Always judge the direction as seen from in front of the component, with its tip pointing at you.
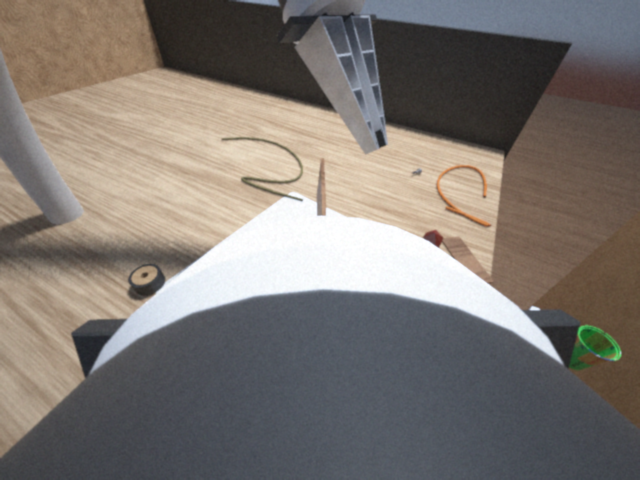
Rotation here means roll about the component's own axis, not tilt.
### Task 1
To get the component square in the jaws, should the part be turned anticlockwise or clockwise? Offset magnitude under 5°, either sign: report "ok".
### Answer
Clockwise

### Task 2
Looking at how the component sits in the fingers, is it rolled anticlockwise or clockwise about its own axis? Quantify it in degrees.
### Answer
Anticlockwise, 7°
